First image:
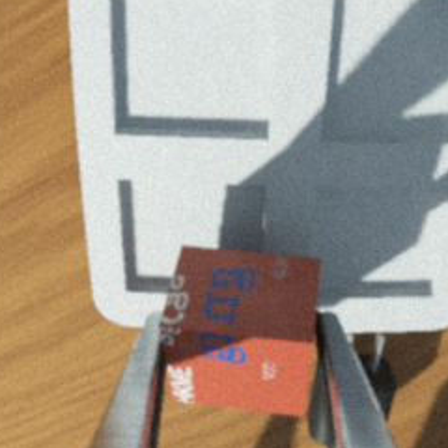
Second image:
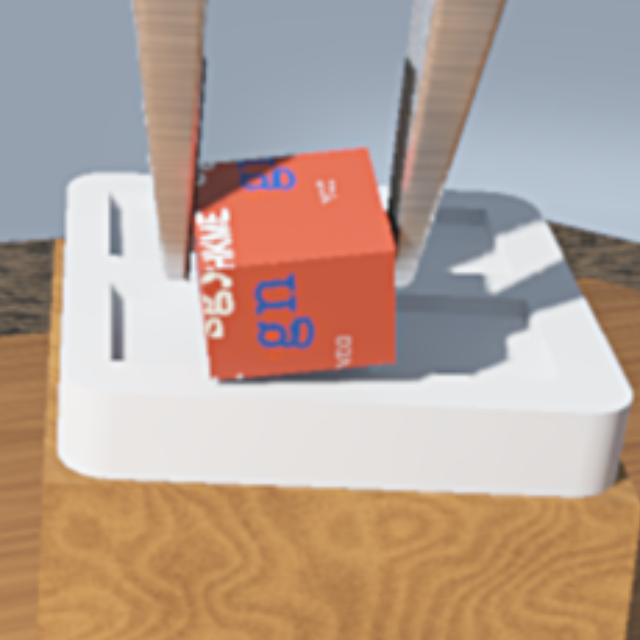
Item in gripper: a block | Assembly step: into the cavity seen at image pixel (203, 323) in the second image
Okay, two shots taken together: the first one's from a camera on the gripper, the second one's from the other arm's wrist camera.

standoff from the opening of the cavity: 6 mm
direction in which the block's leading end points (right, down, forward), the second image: [0.07, 0.74, 0.67]
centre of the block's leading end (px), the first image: (251, 294)
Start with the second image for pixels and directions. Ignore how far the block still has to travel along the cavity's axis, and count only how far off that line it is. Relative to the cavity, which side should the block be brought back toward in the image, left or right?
Left
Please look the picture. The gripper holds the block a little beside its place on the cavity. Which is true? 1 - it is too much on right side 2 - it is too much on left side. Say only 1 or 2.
1
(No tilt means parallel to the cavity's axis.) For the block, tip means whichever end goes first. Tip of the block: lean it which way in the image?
Left
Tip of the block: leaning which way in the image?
Right
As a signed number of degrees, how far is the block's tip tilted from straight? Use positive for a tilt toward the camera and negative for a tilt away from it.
-12°
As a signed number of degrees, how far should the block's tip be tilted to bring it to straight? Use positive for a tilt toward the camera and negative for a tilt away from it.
+12°
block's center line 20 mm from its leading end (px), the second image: (287, 215)
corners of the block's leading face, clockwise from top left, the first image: (181, 244), (321, 258), (312, 337), (191, 324)
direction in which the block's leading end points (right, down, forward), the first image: [0.15, -0.57, 0.81]
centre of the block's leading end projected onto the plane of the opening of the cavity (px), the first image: (250, 276)
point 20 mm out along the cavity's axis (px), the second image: (211, 214)
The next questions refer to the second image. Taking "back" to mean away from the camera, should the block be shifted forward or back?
back
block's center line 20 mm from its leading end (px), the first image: (237, 368)
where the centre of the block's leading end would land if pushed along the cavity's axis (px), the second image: (288, 351)
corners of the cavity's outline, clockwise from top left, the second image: (109, 280), (289, 288), (305, 369), (109, 361)
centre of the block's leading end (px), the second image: (291, 316)
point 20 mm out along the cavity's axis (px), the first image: (185, 300)
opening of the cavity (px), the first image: (191, 242)
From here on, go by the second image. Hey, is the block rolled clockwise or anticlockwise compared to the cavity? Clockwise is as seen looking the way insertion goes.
anticlockwise
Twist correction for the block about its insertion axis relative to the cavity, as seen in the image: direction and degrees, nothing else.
clockwise 2°
